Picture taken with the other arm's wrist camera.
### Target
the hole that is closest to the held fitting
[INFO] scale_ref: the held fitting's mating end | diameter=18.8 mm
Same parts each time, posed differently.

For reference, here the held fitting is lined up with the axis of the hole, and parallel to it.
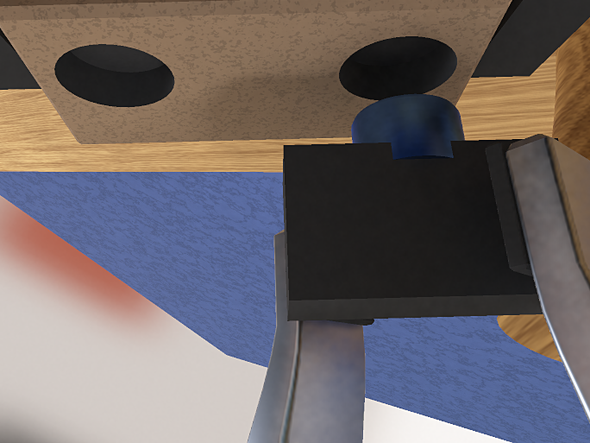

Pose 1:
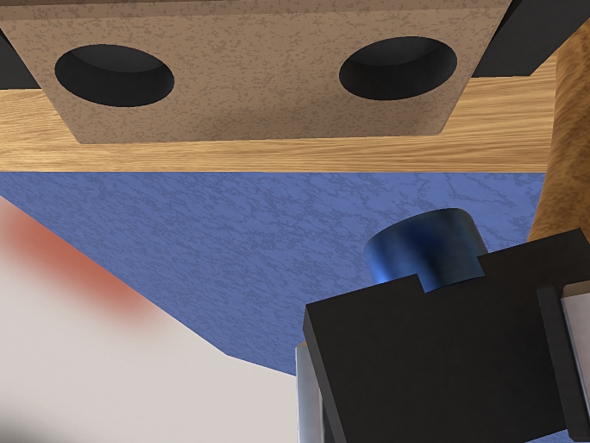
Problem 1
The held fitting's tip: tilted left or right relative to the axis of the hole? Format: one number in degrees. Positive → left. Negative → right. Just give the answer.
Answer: 14
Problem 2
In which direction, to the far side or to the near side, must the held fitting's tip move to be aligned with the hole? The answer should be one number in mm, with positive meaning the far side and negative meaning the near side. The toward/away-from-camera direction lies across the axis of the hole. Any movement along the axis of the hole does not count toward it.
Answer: -3
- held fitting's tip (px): (414,233)
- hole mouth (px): (397,71)
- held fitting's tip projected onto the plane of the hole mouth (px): (393,80)
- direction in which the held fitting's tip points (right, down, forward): [-0.26, -0.83, 0.49]

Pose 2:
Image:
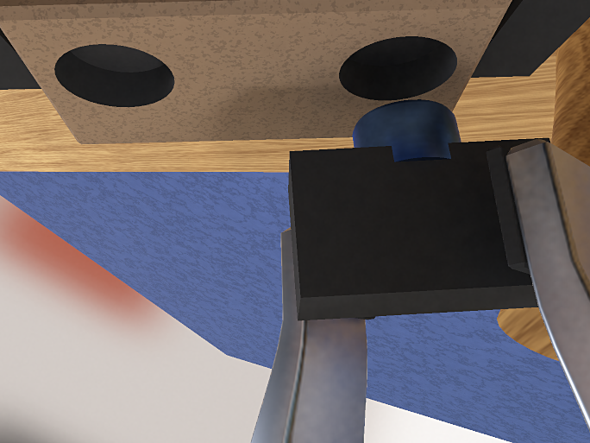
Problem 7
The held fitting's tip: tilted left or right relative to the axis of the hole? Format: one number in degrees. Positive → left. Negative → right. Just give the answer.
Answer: 2
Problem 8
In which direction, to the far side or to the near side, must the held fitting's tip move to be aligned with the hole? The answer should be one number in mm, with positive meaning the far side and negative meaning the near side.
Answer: -5
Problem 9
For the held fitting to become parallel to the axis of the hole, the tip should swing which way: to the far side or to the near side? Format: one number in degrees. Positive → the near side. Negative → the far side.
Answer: 1
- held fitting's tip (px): (402,125)
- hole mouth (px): (397,71)
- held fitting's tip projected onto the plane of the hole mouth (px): (397,85)
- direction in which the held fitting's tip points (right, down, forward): [-0.05, -0.87, 0.48]

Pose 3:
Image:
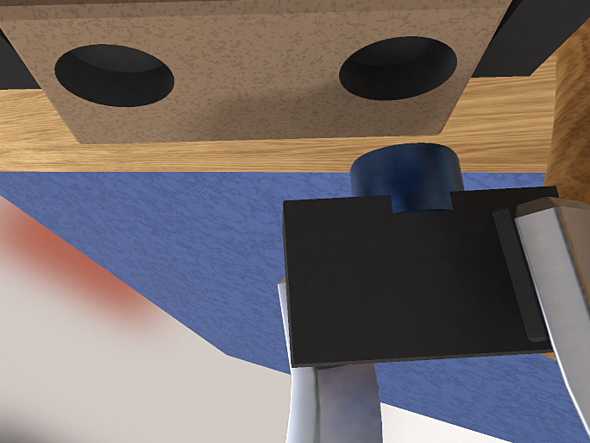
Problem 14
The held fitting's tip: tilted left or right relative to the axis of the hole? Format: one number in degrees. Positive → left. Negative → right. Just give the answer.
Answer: 1
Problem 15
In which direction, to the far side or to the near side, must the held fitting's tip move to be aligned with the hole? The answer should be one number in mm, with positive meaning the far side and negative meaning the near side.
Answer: -3
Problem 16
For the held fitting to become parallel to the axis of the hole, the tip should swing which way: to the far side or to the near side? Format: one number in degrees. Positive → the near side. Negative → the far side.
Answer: -4
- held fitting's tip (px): (402,162)
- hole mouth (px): (397,71)
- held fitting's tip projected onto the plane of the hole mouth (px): (391,80)
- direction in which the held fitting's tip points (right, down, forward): [-0.05, -0.92, 0.40]

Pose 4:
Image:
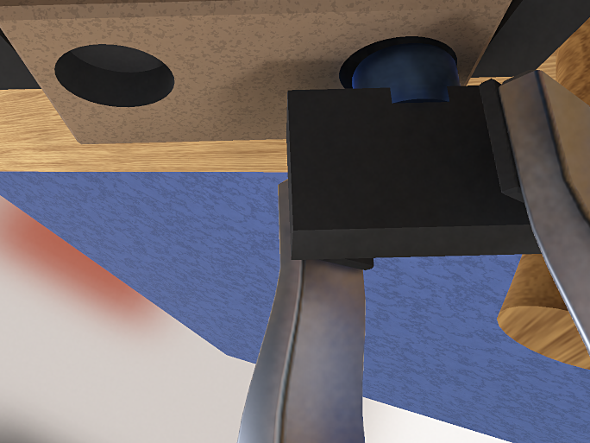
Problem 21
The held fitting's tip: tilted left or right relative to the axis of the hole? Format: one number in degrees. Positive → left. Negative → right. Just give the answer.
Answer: 0
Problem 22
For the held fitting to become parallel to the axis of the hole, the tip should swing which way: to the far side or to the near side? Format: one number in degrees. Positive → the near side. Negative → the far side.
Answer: 0
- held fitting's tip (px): (402,71)
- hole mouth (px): (397,71)
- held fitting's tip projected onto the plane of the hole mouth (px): (402,71)
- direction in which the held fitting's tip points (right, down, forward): [-0.02, -0.89, 0.46]
